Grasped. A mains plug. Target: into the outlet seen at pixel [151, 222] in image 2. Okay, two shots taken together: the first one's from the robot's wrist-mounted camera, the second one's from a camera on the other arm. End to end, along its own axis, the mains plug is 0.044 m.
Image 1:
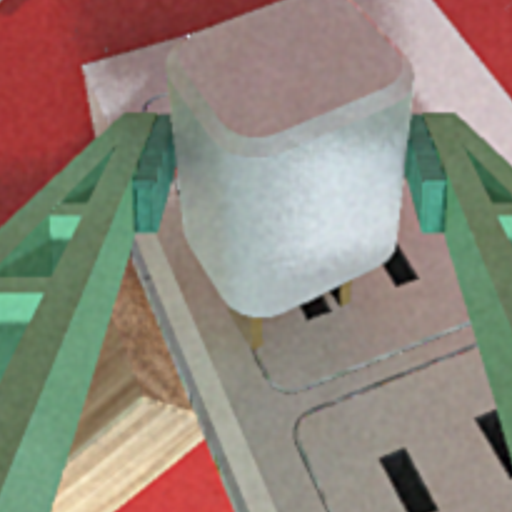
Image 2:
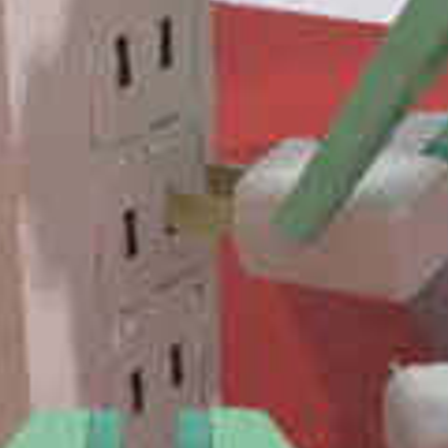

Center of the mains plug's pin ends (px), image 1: (289, 309)
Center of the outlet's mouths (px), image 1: (350, 275)
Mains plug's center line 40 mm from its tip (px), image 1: (289, 89)
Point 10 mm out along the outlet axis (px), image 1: (353, 228)
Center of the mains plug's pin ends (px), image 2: (187, 192)
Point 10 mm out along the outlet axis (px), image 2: (203, 231)
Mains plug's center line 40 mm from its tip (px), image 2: (404, 227)
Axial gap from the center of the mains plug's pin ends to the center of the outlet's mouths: 1 mm
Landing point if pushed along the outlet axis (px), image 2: (181, 191)
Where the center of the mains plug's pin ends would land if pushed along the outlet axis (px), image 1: (289, 314)
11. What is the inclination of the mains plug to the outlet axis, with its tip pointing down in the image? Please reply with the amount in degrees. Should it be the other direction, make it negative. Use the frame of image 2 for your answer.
0
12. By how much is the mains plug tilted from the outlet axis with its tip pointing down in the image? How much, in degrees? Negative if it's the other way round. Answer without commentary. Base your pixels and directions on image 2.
0
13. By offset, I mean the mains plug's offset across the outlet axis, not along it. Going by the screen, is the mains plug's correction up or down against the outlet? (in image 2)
The correction is down on the screen.
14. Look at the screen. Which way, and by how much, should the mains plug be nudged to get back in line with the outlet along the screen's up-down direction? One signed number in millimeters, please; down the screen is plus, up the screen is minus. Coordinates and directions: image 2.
+6 mm
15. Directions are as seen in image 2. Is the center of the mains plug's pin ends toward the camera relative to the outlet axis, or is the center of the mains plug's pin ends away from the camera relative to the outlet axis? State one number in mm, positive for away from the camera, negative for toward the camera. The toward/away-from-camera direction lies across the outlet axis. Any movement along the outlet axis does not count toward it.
8
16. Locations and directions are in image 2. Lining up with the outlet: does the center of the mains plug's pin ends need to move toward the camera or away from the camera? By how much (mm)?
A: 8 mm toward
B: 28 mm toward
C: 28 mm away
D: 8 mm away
A
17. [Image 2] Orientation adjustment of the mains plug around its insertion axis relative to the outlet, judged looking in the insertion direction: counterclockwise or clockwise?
clockwise
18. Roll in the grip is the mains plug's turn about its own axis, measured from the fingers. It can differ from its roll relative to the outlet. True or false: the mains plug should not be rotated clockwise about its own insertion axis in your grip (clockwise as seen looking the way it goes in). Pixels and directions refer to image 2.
False
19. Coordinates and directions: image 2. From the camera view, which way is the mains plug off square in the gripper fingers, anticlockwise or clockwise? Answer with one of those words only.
anticlockwise
